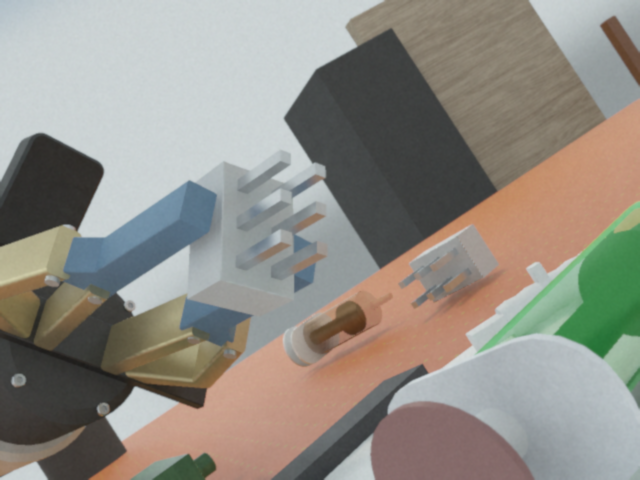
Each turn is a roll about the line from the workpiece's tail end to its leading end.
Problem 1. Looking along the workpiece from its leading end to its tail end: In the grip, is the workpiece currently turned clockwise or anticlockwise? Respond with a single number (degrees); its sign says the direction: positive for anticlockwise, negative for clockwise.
10.0

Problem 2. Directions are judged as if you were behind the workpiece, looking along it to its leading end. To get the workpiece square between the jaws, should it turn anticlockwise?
yes
